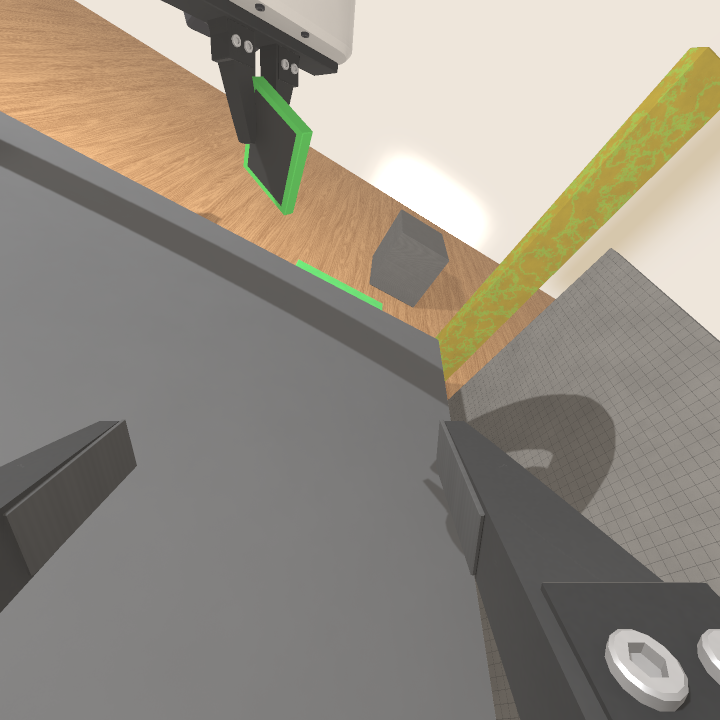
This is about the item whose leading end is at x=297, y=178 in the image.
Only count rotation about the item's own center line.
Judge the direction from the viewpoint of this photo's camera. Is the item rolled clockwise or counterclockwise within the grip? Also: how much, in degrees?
counterclockwise, 17.5°
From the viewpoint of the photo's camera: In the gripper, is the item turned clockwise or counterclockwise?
counterclockwise
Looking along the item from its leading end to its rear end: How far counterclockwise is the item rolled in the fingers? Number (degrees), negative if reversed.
17.5
